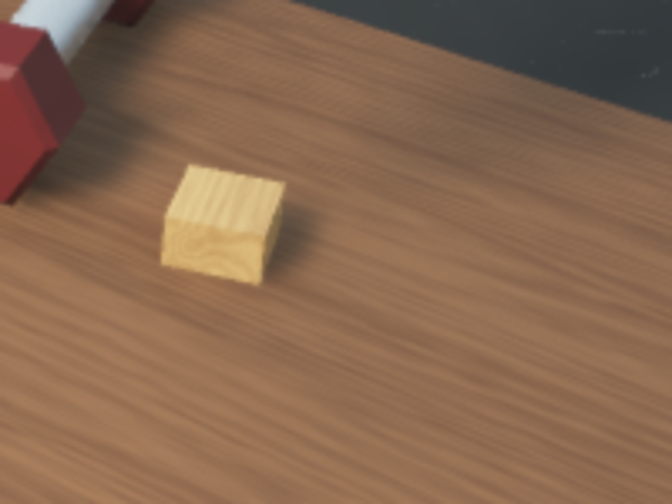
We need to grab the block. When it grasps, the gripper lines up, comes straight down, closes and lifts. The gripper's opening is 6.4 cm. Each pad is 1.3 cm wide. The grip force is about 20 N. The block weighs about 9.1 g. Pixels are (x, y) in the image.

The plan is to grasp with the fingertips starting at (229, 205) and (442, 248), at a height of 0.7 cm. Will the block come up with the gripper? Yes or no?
No
